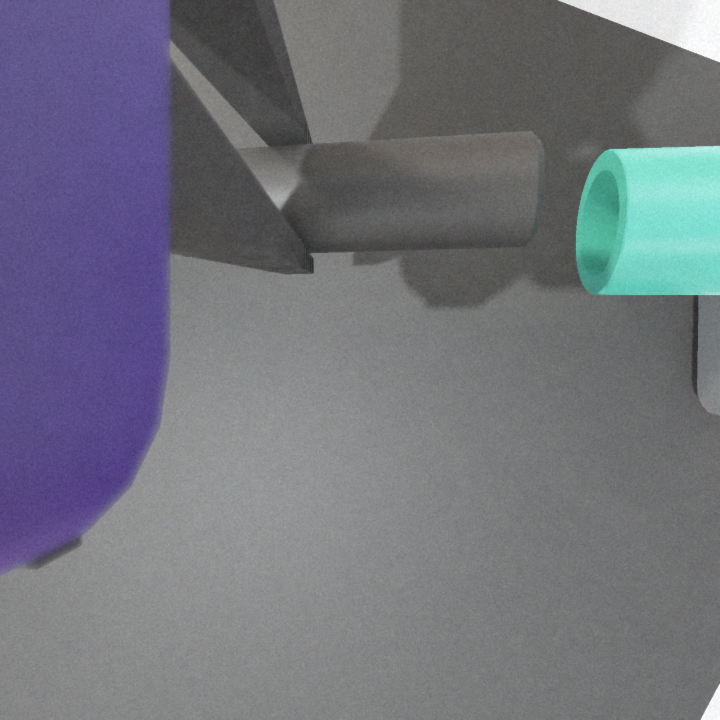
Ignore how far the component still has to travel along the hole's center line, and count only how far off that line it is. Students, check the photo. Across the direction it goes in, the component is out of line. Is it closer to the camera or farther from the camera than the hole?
Closer
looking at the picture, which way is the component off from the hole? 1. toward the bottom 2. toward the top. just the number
2
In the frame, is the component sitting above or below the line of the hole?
Above
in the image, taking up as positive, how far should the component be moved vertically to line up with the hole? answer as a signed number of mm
-9.9 mm
